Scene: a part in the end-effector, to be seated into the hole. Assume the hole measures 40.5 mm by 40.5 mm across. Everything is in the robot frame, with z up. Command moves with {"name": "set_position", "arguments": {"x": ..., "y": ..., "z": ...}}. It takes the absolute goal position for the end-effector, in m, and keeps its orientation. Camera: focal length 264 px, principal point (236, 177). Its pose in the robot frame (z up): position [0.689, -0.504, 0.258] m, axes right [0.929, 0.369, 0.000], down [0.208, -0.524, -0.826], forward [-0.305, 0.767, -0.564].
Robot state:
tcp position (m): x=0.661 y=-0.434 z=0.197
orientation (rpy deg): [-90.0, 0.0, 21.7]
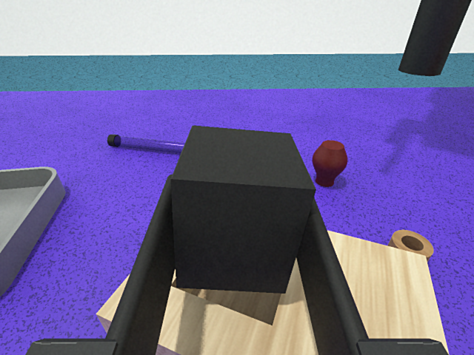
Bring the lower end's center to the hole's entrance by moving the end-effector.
{"name": "set_position", "arguments": {"x": 0.663, "y": -0.432, "z": 0.189}}
